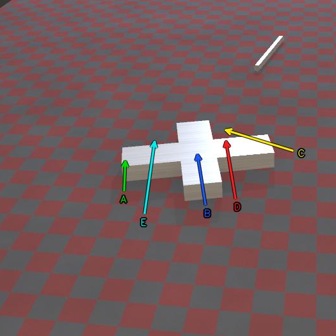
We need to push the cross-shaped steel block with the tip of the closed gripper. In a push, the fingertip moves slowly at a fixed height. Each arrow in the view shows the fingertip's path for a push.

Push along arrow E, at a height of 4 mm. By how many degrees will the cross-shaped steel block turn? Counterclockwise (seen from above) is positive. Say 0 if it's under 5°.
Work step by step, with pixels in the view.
The push goes from (144, 213) to (154, 141).
In the view, it goes mostly up.
The center of mass is at (197, 157).
The push's line passes left of the center of mass.
Pushing up, left of the center of mass, turns it clockwise.
Answer: -50
